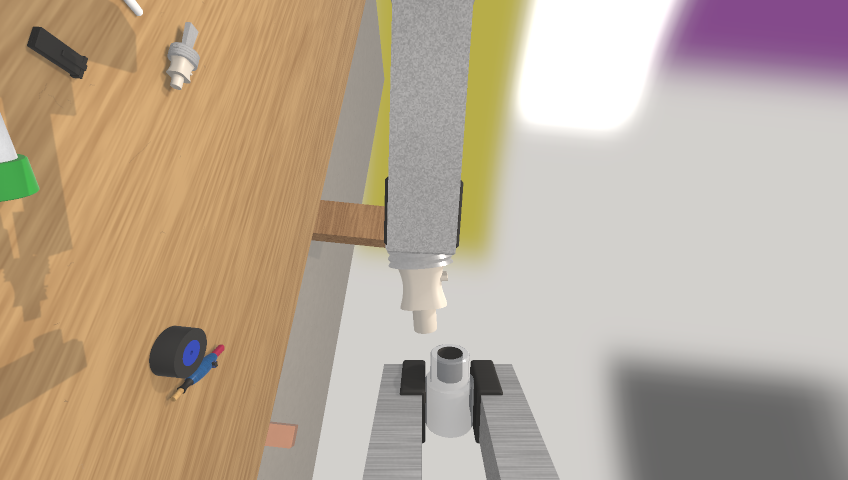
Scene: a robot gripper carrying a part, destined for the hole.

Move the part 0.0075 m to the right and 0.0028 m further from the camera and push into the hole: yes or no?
No. Tilt the part's rear end 4.2° to the right and 4.3° nearer to the camera, pivoting on its leading end. Then make that move, and slide it straight in.

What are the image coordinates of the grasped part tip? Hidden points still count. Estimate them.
(425, 329)

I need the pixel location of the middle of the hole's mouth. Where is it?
(450, 352)

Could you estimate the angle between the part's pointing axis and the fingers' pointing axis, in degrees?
10.0

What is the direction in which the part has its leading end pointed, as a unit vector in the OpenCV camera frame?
[0.07, 0.99, 0.11]

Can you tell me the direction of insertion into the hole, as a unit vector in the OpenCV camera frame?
[0.00, 0.98, 0.19]

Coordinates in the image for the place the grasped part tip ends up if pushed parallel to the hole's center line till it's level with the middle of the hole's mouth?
(425, 356)

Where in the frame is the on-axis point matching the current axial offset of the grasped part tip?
(450, 326)

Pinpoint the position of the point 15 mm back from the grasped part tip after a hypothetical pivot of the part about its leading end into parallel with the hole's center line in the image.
(425, 281)
